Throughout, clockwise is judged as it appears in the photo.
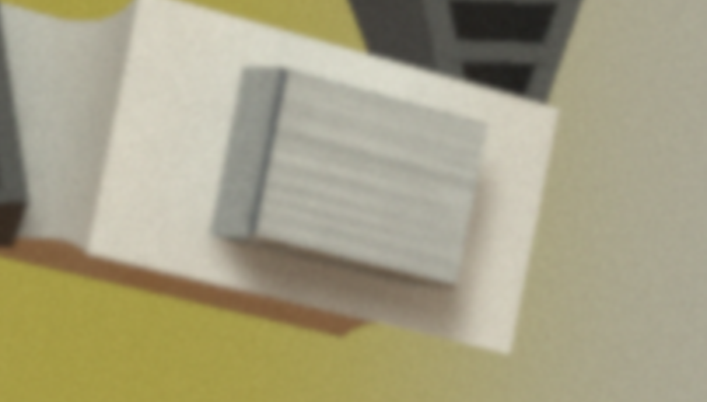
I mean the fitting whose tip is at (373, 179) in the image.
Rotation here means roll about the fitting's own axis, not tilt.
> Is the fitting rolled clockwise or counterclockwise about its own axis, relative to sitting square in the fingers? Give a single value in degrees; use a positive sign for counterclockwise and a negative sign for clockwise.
-12
